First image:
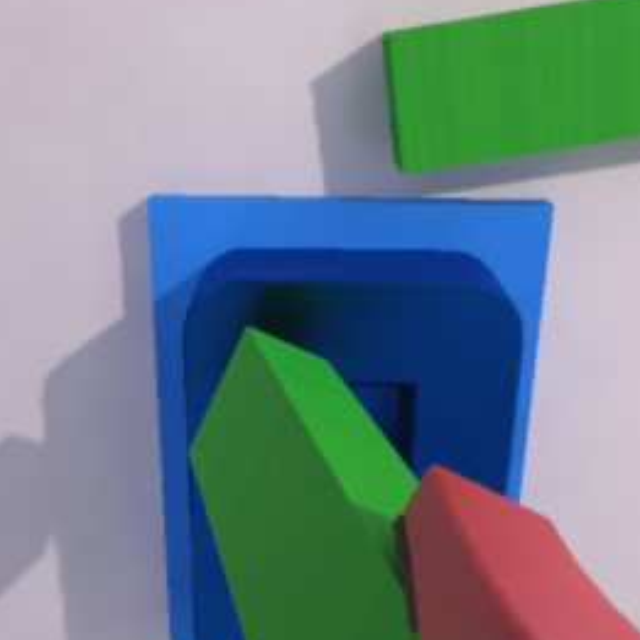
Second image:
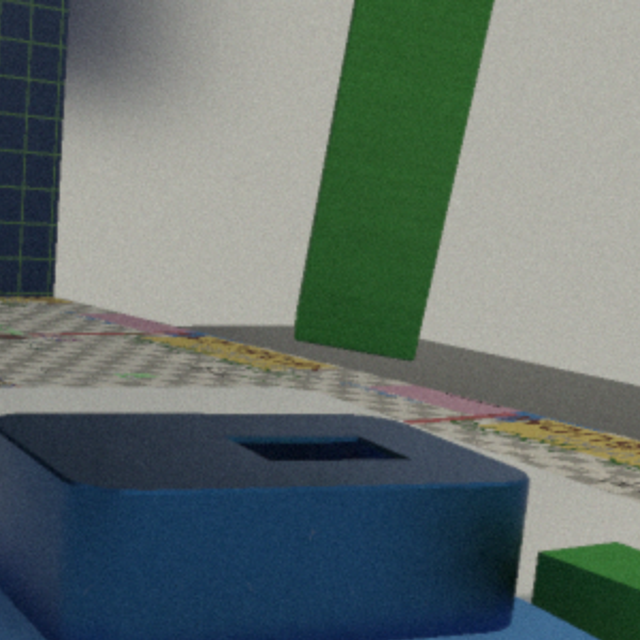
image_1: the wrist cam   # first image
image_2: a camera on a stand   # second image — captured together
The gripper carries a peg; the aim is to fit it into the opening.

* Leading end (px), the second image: (352, 340)
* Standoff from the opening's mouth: 17.8 mm
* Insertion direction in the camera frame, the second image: [-0.10, 0.97, 0.23]
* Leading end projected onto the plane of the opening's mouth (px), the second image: (344, 426)
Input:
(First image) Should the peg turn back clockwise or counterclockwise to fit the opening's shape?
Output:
counterclockwise
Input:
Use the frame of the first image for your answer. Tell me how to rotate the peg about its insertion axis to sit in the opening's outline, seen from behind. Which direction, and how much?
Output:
Counterclockwise, 26 degrees
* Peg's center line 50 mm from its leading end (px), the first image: (319, 530)
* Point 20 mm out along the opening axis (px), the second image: (327, 341)
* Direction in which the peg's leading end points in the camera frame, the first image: [-0.20, -0.46, 0.87]
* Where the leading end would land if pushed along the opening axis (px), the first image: (260, 373)
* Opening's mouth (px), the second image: (317, 447)
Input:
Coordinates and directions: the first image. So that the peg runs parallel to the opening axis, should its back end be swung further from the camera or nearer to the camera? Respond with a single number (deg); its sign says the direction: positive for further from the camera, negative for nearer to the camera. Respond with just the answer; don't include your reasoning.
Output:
0
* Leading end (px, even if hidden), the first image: (256, 405)
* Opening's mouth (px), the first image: (359, 455)
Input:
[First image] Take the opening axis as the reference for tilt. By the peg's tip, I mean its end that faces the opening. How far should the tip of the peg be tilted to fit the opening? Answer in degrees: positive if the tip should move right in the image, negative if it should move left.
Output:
+12°
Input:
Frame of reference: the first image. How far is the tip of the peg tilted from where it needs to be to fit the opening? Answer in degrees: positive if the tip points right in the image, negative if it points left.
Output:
-12°
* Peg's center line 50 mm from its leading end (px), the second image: (404, 89)
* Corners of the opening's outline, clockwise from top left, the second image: (230, 437), (356, 437), (405, 458), (273, 459)
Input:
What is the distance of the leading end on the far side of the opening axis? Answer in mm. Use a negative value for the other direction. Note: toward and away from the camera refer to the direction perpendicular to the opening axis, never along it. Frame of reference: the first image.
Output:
-16.9
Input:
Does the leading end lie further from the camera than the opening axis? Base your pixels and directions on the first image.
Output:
No
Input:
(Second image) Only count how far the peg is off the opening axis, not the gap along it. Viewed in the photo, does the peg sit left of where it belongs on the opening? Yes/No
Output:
No
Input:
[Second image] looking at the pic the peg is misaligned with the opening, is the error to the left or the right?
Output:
to the right
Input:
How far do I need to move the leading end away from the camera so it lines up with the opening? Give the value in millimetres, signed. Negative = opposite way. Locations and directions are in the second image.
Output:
-24.5
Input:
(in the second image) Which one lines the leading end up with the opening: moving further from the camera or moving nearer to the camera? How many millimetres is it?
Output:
Nearer, 24.5 mm
